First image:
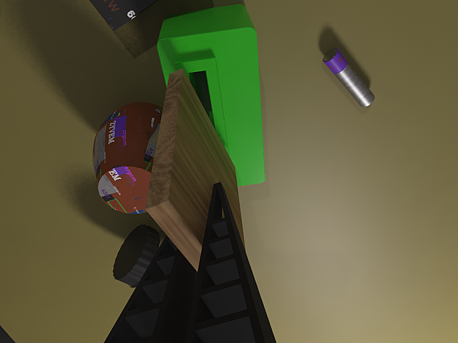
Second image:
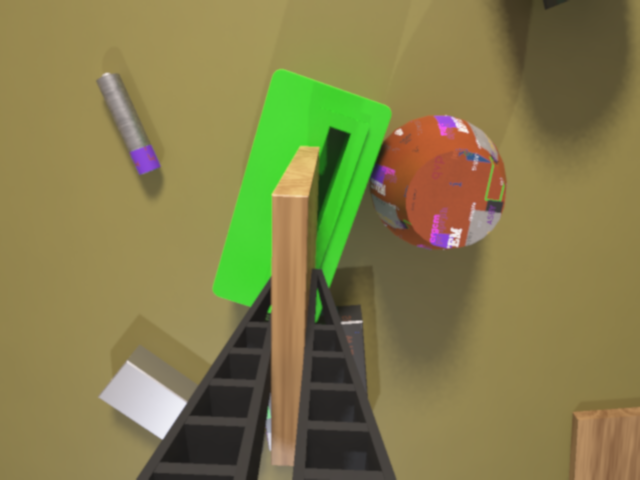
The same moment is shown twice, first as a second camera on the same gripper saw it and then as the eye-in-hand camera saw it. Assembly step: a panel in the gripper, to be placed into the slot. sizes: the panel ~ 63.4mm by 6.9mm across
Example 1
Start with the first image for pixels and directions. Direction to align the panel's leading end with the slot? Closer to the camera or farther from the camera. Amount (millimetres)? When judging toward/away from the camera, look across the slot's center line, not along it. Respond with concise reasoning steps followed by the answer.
The first image: leading end at (205, 125), slot at (207, 129)
The second image: leading end at (307, 230), slot at (313, 210)
Let g be the gap along the axis, d the offset away from the first image's camera, and s the offset to the right in the first image
s ≈ -0.7 mm
In the first image it looks -2.0 mm out along the axis: 0.52 g + 0.85 d = -2.0
In the second image it looks 7.9 mm out along the axis: 0.23 g - 0.94 d - 0.24 s = 7.9
Solving: g = 6.9 mm, d = -6.5 mm
Answer: Farther, 6.5 mm
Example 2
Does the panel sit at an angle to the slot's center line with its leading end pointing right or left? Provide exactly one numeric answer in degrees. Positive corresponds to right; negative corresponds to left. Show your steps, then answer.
Leading end at (205, 125)
50 mm back along its center line: (206, 190)
If it were straight, that would be at (208, 190)
The difference has a component of 1.3 px left
At about 2.51 px/mm, that's 1.3 / 2.51 = 0.5 mm
Its back end leans asin(0.5 / 50) = 1° that way, so its leading end points right
Answer: 1
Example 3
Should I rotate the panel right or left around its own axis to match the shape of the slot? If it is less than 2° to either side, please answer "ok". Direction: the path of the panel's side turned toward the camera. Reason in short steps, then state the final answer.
Across its leading end, its midline runs from (199, 127) to (211, 122)
Matched to the slot, that would run from (198, 126) to (212, 124)
So it's rolled about 16° left
Answer: Right
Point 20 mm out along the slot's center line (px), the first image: (208, 150)
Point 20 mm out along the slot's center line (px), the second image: (311, 223)
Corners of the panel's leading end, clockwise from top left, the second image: (300, 146), (319, 147), (314, 306), (296, 305)
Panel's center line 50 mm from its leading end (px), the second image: (299, 278)
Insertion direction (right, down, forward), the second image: [0.02, -0.30, 0.95]
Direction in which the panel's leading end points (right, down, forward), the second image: [0.01, -0.31, 0.95]
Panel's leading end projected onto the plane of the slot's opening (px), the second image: (308, 226)
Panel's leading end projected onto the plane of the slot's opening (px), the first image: (205, 118)
